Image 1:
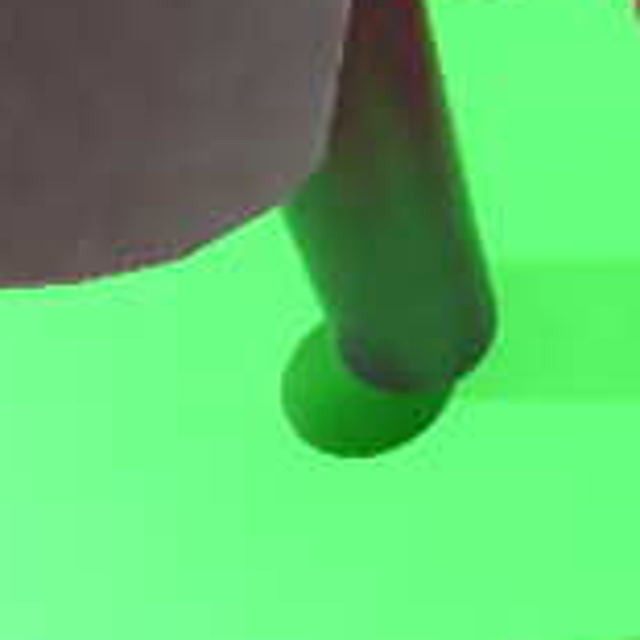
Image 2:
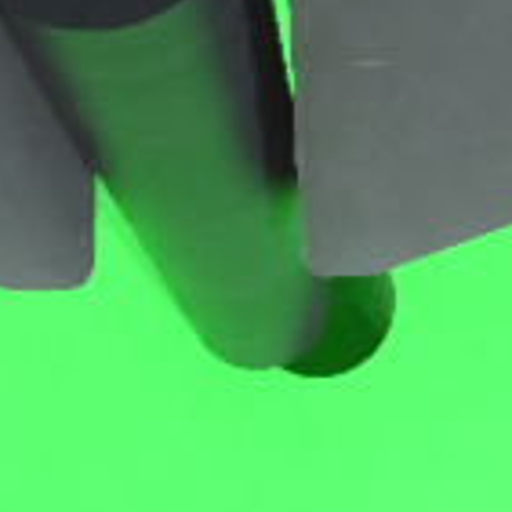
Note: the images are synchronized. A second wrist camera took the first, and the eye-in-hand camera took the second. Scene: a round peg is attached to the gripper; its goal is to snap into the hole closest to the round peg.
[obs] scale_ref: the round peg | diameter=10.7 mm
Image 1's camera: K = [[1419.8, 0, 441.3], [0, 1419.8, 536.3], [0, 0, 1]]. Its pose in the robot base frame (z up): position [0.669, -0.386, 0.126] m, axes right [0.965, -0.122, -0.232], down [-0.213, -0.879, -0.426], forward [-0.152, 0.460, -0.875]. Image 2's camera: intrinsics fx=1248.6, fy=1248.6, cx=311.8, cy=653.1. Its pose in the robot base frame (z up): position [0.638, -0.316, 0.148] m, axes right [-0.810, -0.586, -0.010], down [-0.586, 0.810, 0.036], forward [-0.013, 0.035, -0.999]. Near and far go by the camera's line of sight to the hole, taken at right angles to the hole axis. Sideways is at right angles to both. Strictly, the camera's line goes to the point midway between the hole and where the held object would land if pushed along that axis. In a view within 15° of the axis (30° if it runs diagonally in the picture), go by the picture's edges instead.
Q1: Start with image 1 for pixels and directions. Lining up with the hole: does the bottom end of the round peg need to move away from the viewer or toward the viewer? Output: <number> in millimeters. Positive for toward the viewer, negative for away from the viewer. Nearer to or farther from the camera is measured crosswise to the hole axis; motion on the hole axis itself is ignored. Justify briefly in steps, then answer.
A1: Image 1: tip at [416, 324], hole at [368, 377]
Image 2: tip at [257, 300], hole at [318, 300]
Let g be the gap along the axis, d the offset away from image 1's camera, and s the offset to the right in image 1
s ≈ 4.3 mm
In image 1 it looks 1.6 mm out along the axis: 0.59 g + 0.81 d - 0.03 s = 1.6
In image 2 it looks 0.1 mm out along the axis: 0.24 g - 0.9 d + 0.36 s = 0.1
Solving: g = 0.5 mm, d = 1.7 mm
Final answer: 1.7
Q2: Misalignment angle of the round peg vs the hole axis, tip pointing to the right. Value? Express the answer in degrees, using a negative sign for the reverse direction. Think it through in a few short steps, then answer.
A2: Tip at [416, 324]
20 mm back along its center line: [345, 103]
If it were straight, that would be at [320, 110]
The difference has a component of 25.0 px to the right
At about 19.24 px/mm, that's 25.0 / 19.24 = 1.3 mm
Its top leans asin(1.3 / 20) = 4° that way, so its tip points to the left
Final answer: -4
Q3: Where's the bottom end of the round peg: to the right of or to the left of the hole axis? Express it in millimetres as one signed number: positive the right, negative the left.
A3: 4.3
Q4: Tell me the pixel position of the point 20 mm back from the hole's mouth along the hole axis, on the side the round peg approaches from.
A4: [261, 175]
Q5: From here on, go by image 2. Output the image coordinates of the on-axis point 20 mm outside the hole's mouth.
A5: [316, 218]
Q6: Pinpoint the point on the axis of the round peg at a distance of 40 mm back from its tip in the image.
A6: [158, 43]
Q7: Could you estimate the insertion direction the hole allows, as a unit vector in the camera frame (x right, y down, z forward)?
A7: [0.01, -0.04, 1.00]
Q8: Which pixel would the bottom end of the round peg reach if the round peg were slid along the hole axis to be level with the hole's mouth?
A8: [258, 301]
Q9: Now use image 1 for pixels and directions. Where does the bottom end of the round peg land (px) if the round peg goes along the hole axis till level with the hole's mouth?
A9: [418, 328]
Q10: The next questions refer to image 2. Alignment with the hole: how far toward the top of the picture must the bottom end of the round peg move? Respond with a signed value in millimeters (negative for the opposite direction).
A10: 0.1
